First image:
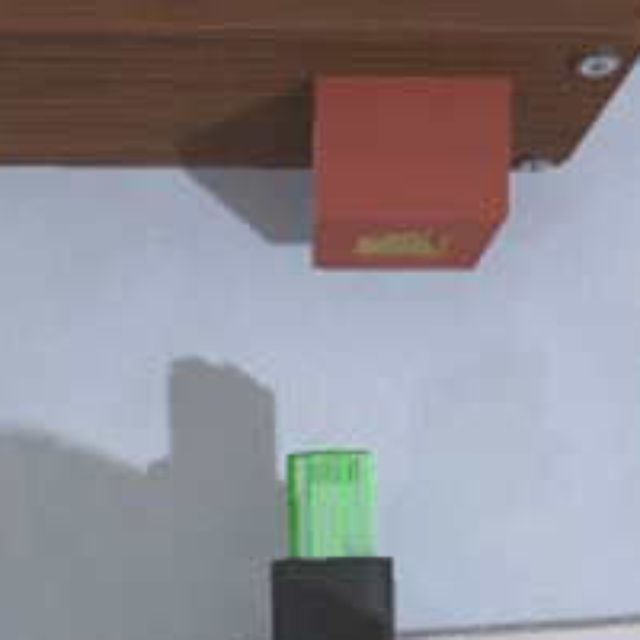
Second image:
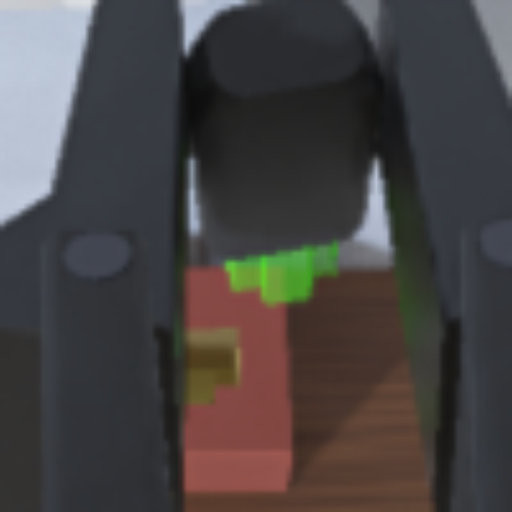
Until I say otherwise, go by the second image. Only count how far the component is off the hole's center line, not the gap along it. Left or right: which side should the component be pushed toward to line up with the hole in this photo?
left

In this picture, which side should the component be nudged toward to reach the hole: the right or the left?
It should be nudged toward the left.

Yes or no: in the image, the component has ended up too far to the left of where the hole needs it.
No

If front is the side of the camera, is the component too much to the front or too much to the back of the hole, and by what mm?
Too much to the back, 2.5 mm.

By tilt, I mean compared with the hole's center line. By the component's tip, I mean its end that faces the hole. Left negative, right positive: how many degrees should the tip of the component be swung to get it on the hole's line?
-2°

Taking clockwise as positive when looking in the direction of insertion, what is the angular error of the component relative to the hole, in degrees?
-9°
